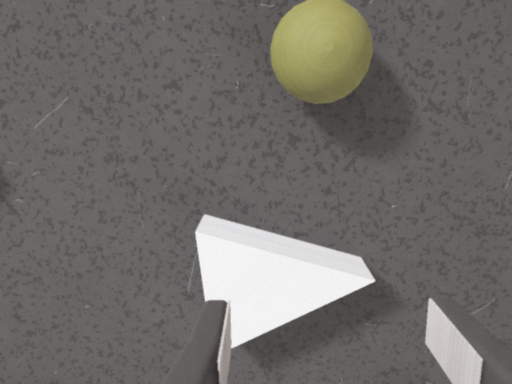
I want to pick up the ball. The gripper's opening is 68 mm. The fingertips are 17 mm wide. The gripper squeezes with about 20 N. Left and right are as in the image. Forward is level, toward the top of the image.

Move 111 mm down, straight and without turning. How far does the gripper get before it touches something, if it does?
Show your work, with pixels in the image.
Path of the gripper's tip: (328, 321) to (300, 226)
Height above the table: 121 mm to 10 mm
After 86 mm, a finger hits the triangular block at (242, 244).
Answer: About 86 mm

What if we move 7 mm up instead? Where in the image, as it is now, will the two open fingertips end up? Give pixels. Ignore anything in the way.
(229, 332) and (434, 331)

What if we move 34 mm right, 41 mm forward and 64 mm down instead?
(310, 173) and (453, 172)

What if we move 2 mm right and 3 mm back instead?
(236, 330) and (431, 329)
